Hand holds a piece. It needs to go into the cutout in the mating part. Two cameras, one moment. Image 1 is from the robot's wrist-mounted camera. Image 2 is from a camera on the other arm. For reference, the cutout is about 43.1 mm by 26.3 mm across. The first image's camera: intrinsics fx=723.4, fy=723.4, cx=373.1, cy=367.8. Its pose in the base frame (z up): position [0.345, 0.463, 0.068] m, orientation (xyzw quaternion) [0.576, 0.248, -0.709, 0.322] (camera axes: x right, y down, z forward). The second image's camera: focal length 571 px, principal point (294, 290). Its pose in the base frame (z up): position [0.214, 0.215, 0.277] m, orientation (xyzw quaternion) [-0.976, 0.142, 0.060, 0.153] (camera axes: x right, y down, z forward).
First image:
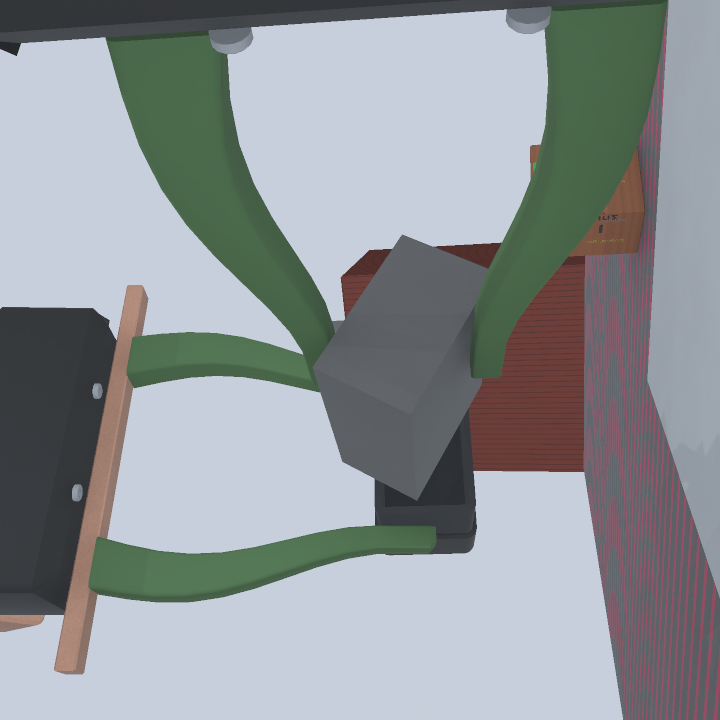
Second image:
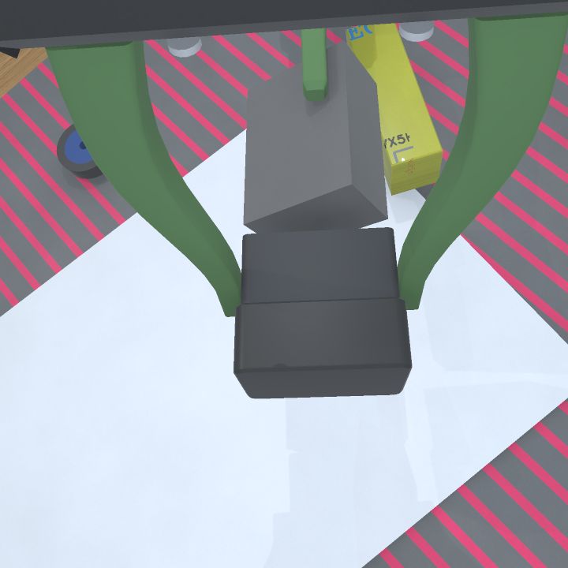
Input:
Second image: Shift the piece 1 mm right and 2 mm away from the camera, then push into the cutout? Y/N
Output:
No. Turn the piece 30° counterclockwise, as seen from its rear end. Then make that move, and slide it straight in.

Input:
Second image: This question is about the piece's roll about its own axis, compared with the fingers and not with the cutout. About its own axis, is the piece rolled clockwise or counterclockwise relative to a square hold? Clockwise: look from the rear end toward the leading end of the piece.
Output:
Clockwise
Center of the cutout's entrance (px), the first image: (422, 438)
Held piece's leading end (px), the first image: (413, 422)
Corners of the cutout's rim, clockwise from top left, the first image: (379, 378), (460, 375), (469, 504), (380, 507)
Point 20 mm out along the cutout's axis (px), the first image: (421, 411)
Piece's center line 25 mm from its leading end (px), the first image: (410, 384)
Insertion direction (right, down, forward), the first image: [0.07, 0.48, 0.87]
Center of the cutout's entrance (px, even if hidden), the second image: (318, 253)
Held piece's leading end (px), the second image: (315, 221)
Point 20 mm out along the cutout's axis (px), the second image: (317, 201)
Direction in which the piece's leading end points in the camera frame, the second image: [0.01, 0.92, -0.40]
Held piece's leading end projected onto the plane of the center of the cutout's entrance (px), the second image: (316, 249)
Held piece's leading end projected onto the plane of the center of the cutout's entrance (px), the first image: (414, 436)
